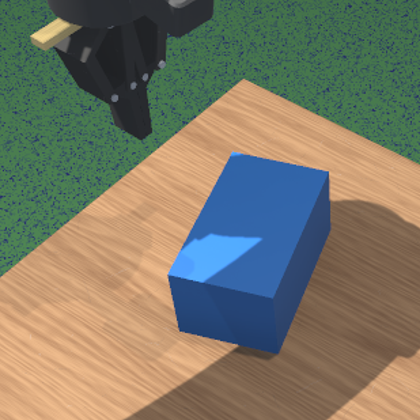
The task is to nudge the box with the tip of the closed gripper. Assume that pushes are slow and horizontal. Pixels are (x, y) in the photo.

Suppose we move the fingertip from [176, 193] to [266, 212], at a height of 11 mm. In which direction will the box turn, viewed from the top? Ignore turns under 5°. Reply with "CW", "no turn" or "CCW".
CW
